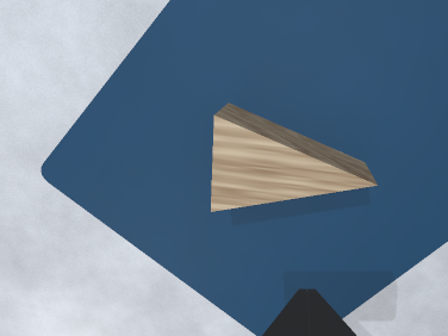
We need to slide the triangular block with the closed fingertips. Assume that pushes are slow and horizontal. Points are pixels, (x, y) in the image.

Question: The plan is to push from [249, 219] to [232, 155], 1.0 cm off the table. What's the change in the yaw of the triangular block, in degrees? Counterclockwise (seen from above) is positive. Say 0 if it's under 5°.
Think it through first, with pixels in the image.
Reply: In the image, it goes mostly up.
The center of mass is at [270, 161]. Projected to the push's height, it's at [271, 157].
The push's line passes left of the center of mass.
Pushing up, left of the center of mass, turns it clockwise.
Answer: -40
